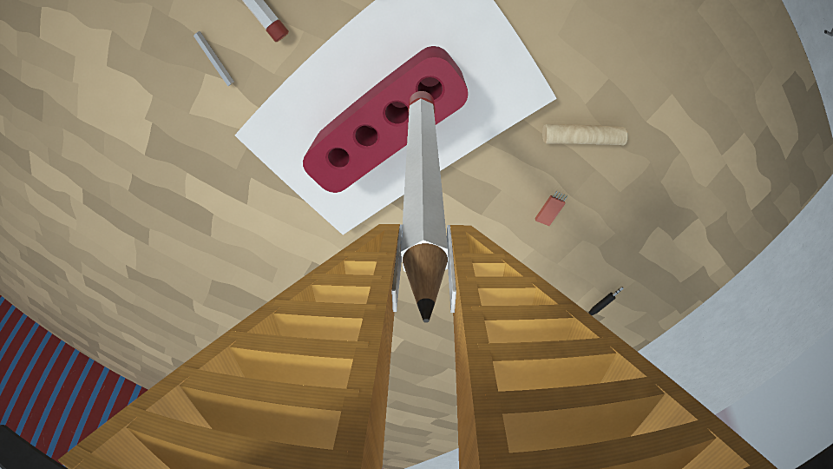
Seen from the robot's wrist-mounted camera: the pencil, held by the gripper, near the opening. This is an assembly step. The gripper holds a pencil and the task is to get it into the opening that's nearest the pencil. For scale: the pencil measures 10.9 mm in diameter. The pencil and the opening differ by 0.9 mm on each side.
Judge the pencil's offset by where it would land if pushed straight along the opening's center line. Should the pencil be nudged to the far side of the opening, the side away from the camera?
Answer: Yes

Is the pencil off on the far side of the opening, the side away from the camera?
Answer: No

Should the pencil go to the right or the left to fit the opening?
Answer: It should go to the right.
